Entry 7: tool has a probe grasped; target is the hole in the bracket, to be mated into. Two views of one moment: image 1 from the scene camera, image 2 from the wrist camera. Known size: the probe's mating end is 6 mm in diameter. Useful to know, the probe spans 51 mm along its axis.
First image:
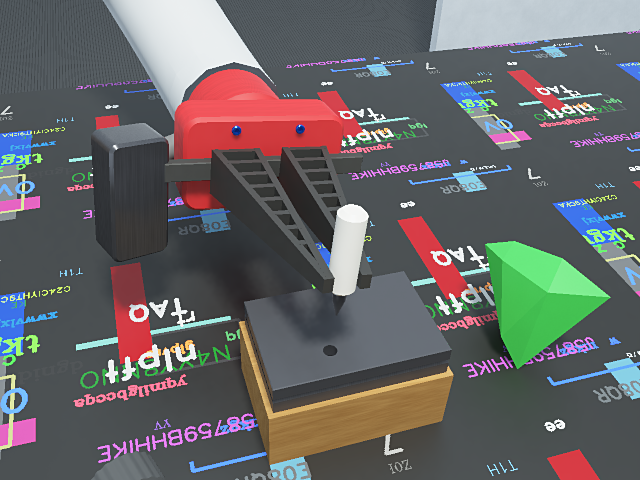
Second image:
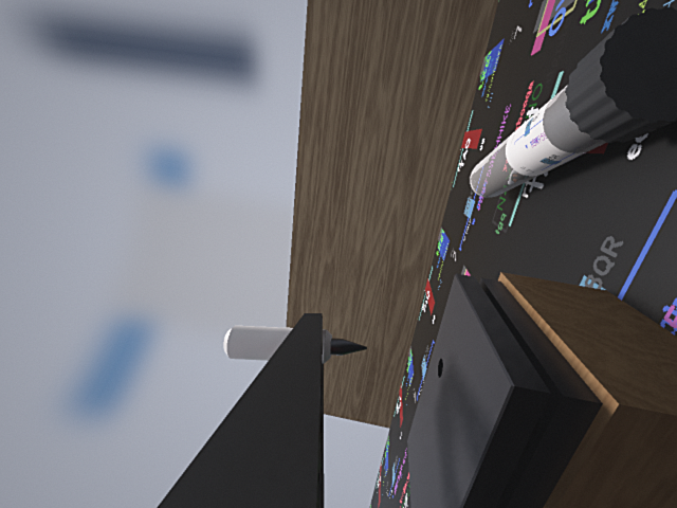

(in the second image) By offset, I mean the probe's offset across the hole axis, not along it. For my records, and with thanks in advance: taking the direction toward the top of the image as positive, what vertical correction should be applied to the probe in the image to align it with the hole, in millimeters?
-2 mm
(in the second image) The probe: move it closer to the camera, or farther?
Closer
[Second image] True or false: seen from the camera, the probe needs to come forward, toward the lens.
True
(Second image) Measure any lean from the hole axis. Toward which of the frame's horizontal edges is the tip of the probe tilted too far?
Toward the top edge
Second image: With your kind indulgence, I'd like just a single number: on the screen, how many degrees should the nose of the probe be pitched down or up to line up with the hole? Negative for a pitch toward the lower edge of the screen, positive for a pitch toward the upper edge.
-8°
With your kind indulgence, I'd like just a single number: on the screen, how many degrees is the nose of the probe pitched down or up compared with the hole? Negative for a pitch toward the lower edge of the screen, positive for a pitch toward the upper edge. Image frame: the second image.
+8°
